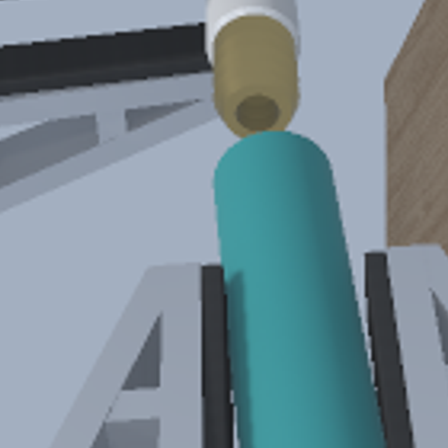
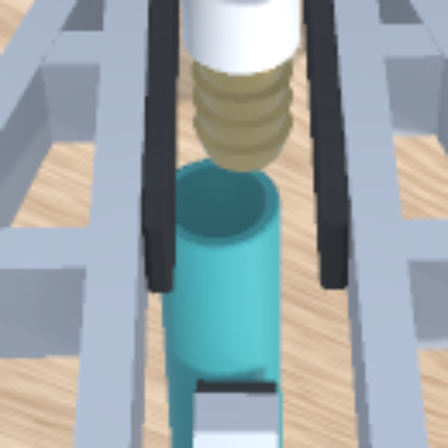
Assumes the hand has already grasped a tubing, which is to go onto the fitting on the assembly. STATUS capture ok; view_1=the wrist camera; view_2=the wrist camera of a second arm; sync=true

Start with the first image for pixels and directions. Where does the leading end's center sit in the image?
(272, 178)
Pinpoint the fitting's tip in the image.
(257, 113)
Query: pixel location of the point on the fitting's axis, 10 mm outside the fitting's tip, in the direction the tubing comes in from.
(260, 169)
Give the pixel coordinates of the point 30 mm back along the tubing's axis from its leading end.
(301, 379)
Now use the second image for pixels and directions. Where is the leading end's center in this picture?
(217, 200)
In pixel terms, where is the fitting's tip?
(243, 145)
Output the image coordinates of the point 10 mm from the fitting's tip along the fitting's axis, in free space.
(244, 222)
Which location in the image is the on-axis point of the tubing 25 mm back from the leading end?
(223, 366)
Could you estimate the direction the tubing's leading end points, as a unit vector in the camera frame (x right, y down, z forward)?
[-0.02, -0.81, -0.59]
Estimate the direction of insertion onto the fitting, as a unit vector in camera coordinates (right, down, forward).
[-0.01, -0.83, -0.55]
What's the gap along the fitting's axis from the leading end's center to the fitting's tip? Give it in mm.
8.1 mm
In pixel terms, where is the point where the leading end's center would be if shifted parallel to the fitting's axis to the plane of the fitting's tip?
(215, 137)
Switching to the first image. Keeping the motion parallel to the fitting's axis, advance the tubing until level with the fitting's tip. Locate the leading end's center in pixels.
(269, 133)
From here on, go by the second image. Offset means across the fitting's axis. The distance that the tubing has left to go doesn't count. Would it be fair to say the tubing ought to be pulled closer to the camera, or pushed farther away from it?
pulled
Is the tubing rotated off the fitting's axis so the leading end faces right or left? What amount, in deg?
left, 0.3°
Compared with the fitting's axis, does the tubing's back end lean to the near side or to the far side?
far side
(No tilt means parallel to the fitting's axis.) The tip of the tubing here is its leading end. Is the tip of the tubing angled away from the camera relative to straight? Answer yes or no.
no
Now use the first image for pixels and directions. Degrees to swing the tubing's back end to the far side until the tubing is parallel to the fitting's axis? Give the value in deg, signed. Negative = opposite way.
0.3
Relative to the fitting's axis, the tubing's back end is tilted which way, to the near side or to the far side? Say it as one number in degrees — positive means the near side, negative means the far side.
0.3
